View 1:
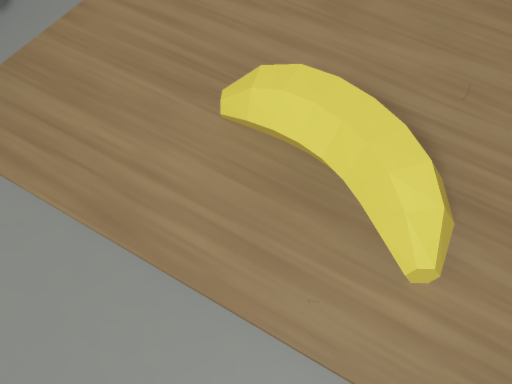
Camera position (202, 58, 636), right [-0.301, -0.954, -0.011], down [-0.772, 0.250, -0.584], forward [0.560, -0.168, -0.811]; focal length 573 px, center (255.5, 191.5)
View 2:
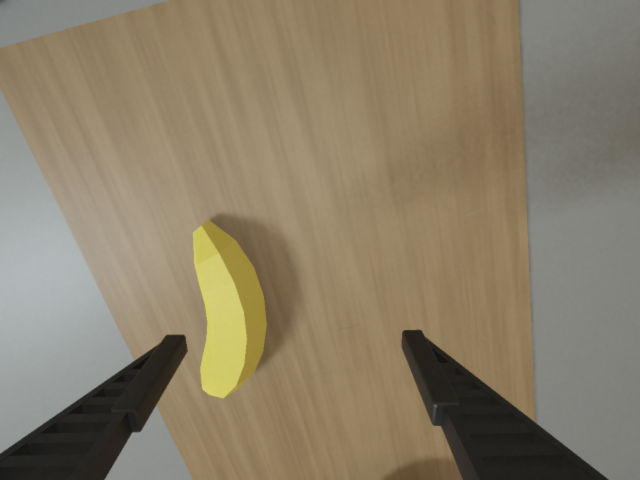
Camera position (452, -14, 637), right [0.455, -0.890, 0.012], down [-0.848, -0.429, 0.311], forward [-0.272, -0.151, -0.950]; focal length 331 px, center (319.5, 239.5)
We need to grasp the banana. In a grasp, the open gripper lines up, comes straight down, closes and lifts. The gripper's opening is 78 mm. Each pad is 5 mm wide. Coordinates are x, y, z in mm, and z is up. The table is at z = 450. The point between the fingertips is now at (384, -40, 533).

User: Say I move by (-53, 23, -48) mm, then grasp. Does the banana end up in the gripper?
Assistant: No.

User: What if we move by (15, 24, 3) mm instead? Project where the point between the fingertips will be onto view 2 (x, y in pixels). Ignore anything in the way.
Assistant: (249, 285)

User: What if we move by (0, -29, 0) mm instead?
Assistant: (363, 369)

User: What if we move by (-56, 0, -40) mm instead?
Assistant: (252, 376)
